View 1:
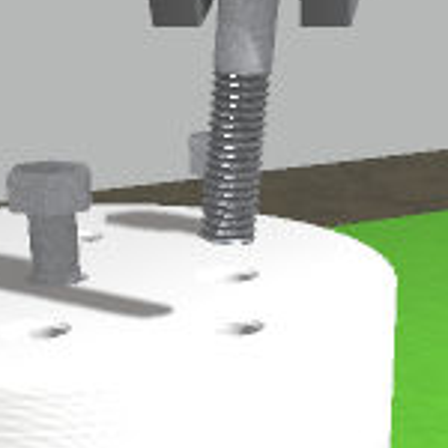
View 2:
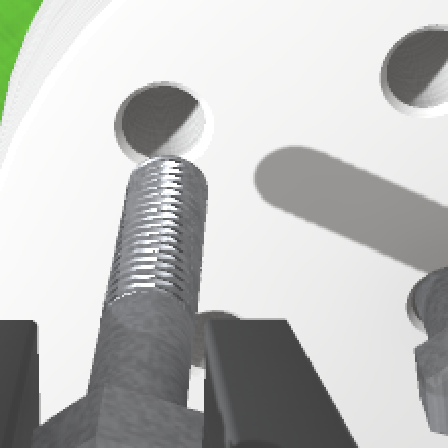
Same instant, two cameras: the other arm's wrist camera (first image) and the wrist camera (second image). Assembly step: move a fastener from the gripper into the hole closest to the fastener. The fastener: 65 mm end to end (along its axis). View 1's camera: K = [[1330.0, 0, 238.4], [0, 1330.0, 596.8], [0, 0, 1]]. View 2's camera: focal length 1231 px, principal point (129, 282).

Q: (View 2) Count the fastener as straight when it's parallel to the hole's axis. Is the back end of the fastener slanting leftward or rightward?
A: It slants leftward.
